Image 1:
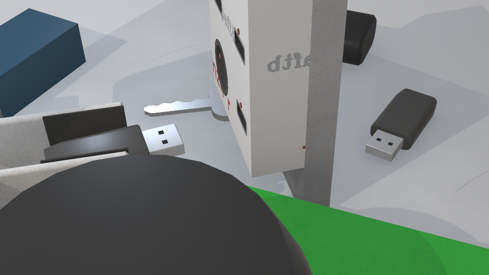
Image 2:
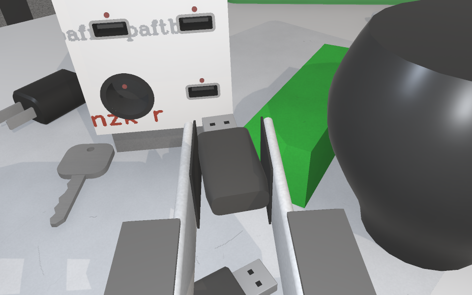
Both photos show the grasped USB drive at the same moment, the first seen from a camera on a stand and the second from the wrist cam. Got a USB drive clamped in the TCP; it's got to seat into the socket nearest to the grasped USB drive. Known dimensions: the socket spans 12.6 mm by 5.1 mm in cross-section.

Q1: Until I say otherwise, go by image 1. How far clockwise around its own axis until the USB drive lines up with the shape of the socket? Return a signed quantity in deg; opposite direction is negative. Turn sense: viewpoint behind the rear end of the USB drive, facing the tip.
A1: -0.2
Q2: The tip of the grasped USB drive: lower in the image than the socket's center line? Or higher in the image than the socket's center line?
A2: lower
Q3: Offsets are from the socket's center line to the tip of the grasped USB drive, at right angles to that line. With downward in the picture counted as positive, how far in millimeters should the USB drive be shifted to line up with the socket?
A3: -3 mm
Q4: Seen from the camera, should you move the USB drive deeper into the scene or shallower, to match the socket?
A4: Deeper
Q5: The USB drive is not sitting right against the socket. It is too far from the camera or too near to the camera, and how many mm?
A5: Too near to the camera, by 4 mm.
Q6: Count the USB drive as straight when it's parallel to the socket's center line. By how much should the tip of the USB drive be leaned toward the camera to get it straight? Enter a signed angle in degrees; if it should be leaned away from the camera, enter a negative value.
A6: 4.1°
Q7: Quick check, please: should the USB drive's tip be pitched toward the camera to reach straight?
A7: Yes
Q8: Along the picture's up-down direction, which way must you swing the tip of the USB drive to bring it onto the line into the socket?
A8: Downward
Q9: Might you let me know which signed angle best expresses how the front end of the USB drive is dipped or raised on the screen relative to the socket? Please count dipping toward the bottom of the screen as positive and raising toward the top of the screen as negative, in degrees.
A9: -3.6°
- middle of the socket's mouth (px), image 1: (241,117)
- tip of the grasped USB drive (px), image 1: (179,138)
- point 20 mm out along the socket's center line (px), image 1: (186,127)
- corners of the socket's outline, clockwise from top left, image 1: (237,101), (246,122), (246,133), (237,112)
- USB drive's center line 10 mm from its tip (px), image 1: (151,145)
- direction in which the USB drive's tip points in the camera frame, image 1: [0.94, -0.24, 0.24]
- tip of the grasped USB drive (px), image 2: (217,120)
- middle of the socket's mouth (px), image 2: (203,91)
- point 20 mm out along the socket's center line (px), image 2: (204,116)
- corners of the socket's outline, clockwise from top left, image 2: (187,87), (217,84), (218,95), (189,97)
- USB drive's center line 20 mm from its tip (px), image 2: (226,151)
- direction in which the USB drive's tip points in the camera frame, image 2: [-0.19, -0.60, 0.78]
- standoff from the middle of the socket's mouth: 23 mm
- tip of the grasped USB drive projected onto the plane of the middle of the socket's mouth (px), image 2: (214,91)
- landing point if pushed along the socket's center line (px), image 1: (245,126)
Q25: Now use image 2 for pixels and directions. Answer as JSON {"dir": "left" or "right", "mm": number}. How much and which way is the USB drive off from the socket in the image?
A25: {"dir": "right", "mm": 5}
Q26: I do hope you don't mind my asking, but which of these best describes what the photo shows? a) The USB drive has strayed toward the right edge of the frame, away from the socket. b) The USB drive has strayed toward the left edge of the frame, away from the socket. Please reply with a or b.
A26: a
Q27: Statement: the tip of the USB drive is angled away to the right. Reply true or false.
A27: false
